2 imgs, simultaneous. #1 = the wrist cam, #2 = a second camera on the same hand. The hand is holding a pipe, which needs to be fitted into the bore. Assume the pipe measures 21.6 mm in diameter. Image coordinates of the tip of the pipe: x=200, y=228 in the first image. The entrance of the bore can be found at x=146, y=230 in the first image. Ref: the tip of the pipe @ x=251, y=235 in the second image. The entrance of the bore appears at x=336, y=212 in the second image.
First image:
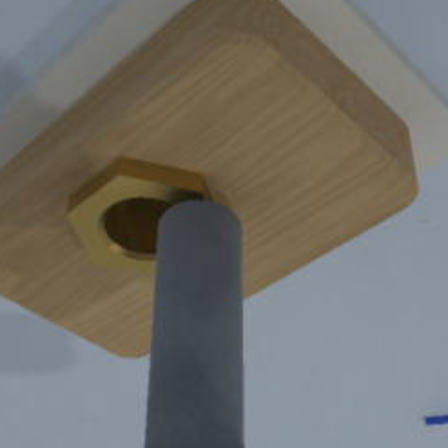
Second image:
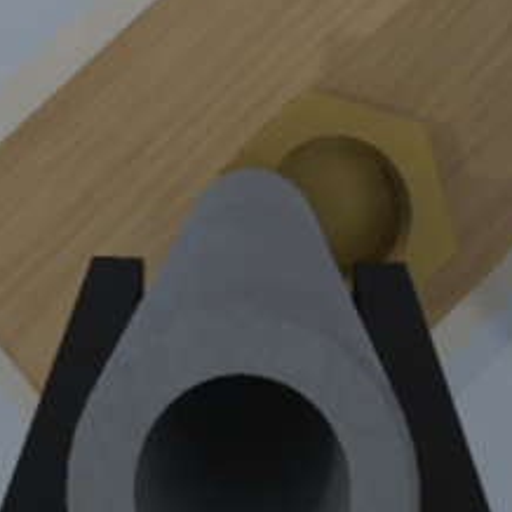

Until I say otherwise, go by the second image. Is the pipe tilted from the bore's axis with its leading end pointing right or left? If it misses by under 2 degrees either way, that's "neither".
neither
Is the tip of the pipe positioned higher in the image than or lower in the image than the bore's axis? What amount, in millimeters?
3 mm lower
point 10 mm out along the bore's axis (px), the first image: x=143, y=259
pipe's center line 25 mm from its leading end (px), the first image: x=198, y=306
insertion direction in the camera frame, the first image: [0.00, -0.81, 0.58]
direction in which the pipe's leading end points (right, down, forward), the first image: [-0.01, -0.81, 0.58]
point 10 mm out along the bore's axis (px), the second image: x=341, y=218
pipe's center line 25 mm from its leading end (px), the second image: x=250, y=257
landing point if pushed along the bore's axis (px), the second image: x=251, y=233
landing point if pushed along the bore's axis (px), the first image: x=200, y=221
